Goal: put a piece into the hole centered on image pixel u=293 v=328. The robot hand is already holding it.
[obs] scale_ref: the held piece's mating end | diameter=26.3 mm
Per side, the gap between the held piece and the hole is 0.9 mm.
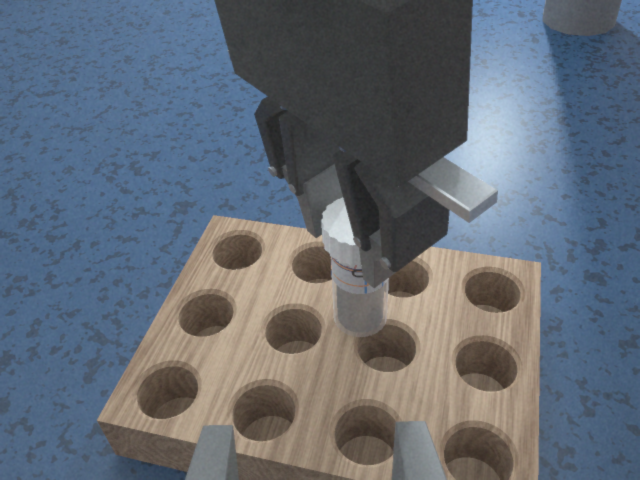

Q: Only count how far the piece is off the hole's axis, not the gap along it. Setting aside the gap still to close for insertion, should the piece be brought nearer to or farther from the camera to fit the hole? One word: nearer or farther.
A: nearer
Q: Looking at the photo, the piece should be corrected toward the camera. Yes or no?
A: Yes
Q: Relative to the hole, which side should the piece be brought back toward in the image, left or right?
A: Left
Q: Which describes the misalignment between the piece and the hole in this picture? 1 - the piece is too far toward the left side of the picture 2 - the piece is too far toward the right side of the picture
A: 2
